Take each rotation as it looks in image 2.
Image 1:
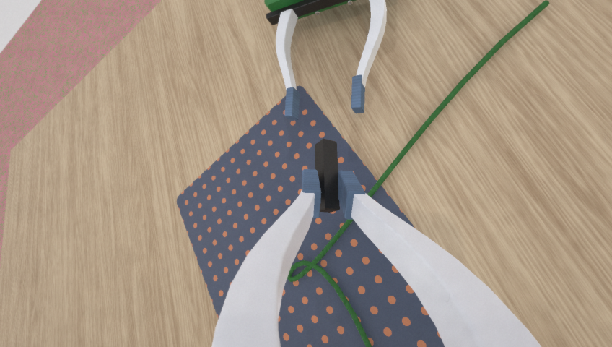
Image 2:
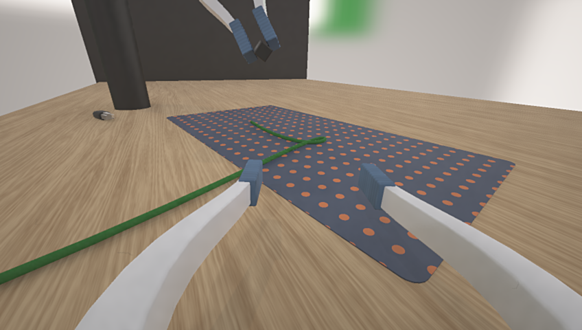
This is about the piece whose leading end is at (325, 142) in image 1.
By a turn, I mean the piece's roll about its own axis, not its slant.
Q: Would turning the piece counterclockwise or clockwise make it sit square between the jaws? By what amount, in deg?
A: Clockwise, 26°
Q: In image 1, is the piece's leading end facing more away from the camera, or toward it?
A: Away
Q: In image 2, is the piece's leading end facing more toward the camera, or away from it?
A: Toward
